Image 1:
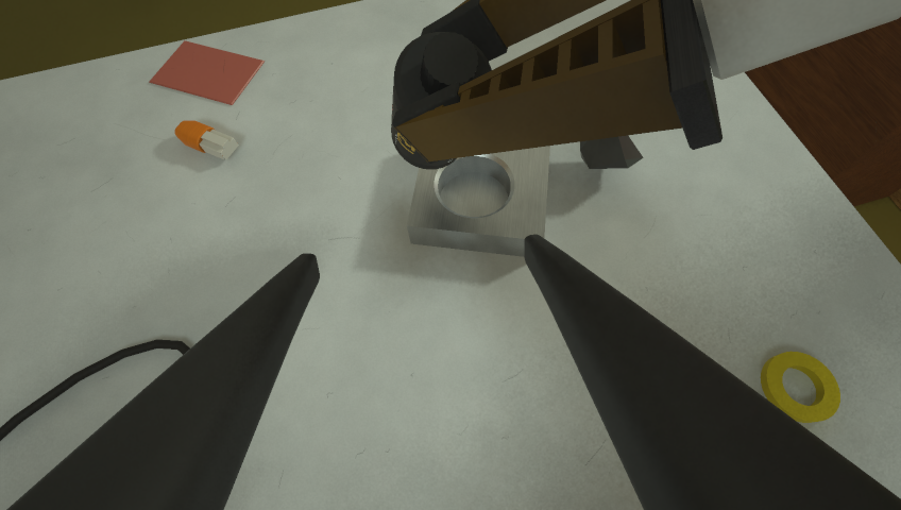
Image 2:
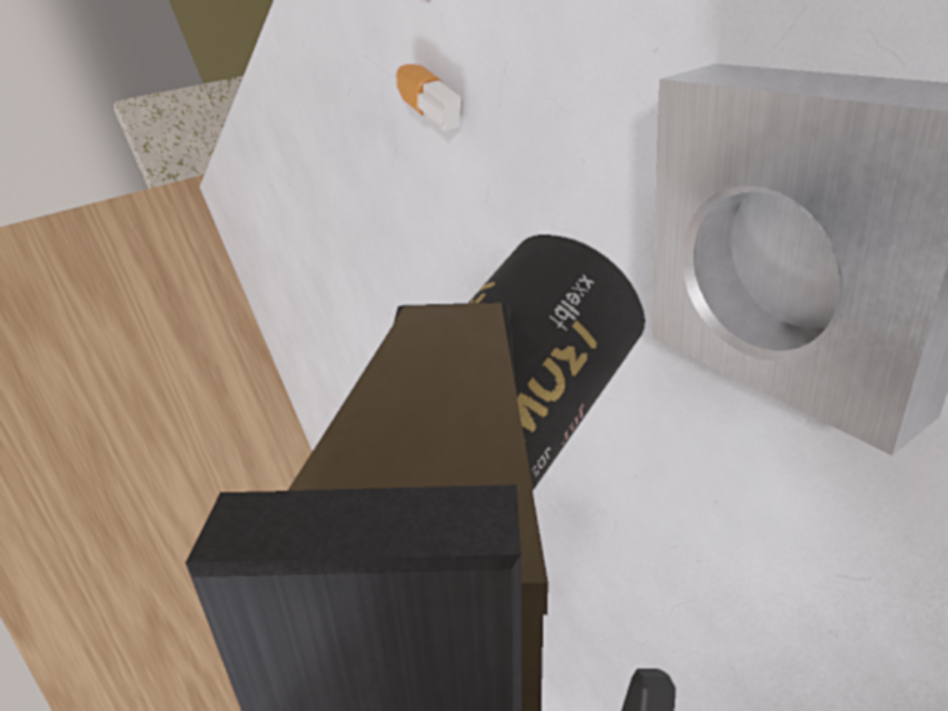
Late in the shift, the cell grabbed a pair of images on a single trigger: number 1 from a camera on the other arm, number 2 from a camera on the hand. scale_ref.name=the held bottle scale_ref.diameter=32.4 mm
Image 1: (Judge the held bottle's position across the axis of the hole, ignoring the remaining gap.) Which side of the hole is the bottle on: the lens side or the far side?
the far side

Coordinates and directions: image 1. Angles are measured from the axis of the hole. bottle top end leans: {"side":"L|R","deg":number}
{"side":"R","deg":9}

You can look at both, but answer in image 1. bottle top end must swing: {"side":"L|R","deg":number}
{"side":"L","deg":9}

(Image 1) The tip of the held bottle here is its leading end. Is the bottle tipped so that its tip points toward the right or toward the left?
Its tip points toward the left.

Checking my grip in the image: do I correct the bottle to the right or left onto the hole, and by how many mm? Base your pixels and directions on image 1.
Right, 20 mm

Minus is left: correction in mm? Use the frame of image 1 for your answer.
20 mm

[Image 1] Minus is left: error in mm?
-20 mm

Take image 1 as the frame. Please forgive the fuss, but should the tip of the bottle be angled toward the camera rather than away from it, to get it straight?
Yes
